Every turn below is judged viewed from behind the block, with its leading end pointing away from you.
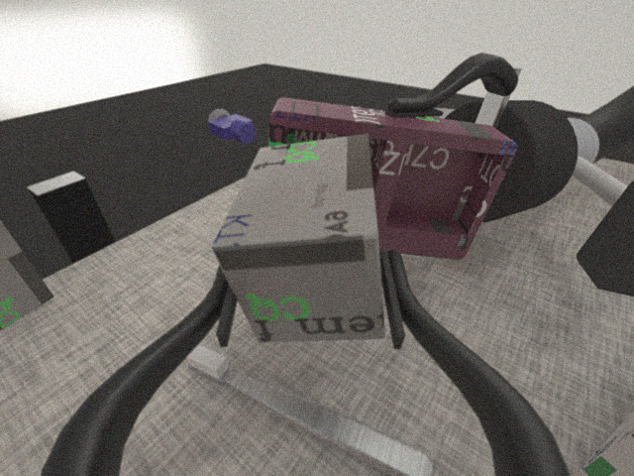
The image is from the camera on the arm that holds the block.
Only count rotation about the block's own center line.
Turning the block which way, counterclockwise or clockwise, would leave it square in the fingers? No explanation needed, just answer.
clockwise

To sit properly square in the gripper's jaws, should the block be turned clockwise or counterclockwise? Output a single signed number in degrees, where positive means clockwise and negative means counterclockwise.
+11.0
